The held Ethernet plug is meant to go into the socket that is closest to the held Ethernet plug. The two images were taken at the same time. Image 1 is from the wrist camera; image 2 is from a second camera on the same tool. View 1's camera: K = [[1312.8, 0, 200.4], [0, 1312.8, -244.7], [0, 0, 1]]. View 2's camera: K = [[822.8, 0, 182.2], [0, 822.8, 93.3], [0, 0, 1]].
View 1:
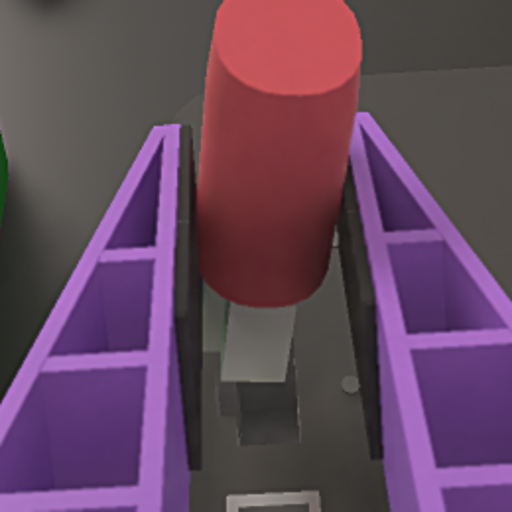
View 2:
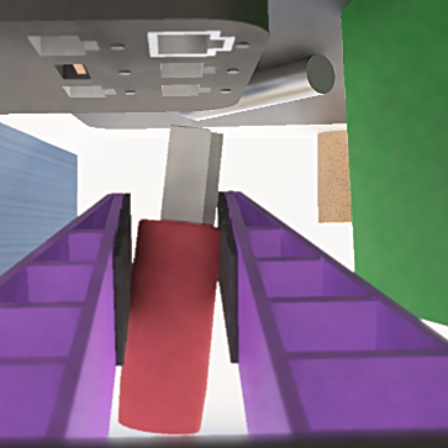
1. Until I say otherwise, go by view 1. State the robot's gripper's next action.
Tilt the held Ethernet plug's rear end 7 deg to the left, pivoting on its tip. Shift the held Ethernet plug 1.2 mm to the right and 1.2 mm nearer to the camera. Then slide it straight in.
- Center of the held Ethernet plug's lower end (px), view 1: (250,331)
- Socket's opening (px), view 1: (266,390)
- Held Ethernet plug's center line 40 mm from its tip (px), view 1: (282,81)
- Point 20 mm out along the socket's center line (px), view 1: (257,286)
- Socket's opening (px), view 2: (181,70)
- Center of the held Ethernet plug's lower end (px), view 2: (190,131)
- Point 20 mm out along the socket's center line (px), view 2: (183,192)
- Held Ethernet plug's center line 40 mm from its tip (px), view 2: (163,383)
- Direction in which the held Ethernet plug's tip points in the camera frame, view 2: [0.11, -0.98, 0.18]
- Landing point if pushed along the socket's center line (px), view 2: (189,71)
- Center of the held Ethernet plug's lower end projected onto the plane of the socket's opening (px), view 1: (254,381)
